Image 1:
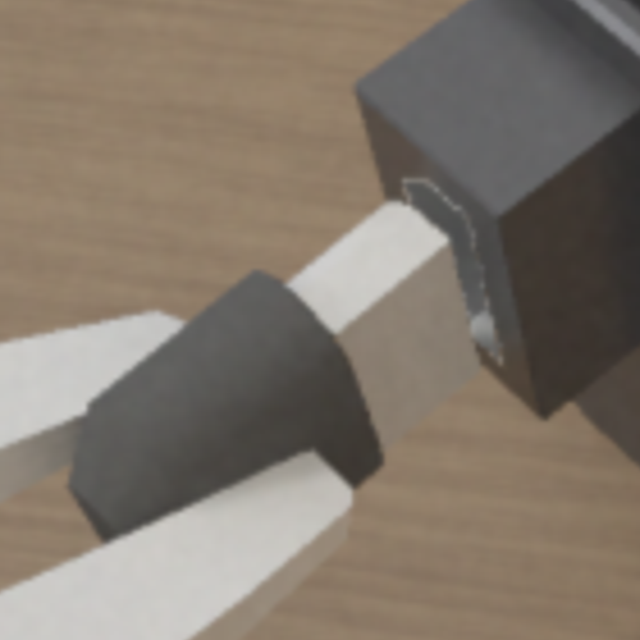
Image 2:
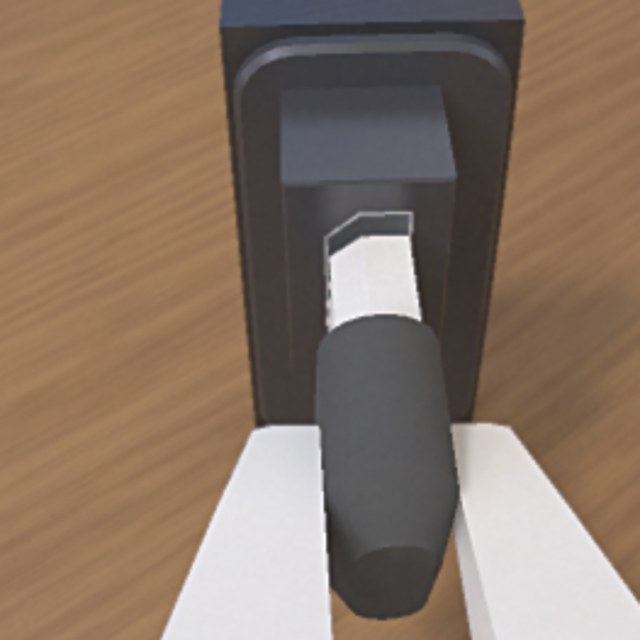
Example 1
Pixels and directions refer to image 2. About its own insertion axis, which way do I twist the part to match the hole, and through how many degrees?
Counterclockwise, through 2.2 degrees.

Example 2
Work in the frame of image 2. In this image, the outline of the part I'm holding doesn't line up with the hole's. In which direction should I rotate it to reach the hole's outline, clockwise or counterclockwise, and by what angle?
Counterclockwise, 2.2°.

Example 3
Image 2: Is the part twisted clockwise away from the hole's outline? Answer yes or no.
Yes

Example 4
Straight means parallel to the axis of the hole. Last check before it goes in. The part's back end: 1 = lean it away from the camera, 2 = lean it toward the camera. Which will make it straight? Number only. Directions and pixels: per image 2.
2

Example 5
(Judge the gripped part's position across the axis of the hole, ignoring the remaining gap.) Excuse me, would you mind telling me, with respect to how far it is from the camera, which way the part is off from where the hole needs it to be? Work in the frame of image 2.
Too far from the camera
